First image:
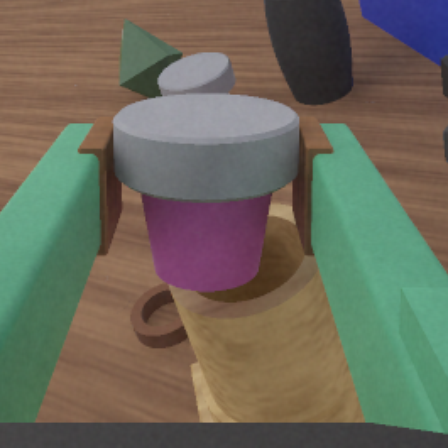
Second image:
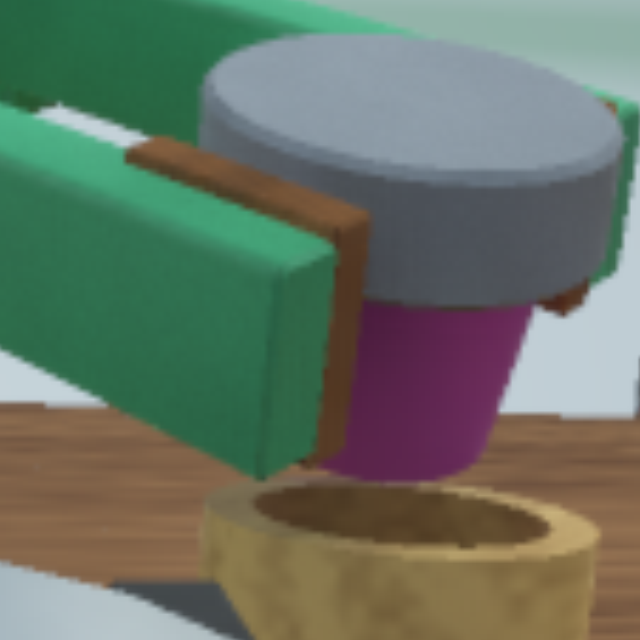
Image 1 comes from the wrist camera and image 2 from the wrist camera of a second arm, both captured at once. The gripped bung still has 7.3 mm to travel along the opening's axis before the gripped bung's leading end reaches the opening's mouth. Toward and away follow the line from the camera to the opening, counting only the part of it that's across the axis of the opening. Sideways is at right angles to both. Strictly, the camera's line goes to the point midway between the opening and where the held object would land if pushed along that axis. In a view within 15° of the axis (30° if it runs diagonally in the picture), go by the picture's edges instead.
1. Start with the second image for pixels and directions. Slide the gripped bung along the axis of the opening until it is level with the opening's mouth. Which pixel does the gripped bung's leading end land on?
(370, 490)
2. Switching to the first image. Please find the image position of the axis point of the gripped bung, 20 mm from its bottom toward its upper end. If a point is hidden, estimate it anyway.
(206, 184)
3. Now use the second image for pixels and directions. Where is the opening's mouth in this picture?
(402, 513)
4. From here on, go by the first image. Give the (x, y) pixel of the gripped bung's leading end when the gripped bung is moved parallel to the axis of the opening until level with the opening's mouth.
(215, 289)
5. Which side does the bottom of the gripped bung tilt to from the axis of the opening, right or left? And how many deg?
18.1° left
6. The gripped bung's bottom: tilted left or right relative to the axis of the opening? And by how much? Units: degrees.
18.1° left
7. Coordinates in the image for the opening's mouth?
(245, 255)
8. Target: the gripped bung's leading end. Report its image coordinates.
(206, 265)
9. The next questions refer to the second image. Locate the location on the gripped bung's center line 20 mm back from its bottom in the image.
(398, 251)
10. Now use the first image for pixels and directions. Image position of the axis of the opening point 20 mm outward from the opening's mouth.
(223, 190)
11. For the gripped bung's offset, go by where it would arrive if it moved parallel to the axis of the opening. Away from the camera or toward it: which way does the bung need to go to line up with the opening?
away
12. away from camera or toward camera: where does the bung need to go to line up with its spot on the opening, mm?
away from camera, 7.7 mm
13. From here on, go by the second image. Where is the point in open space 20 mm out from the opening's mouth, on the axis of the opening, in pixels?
(416, 314)
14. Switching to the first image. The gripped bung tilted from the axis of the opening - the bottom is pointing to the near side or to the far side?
Near side
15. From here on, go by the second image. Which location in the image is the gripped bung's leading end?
(375, 422)
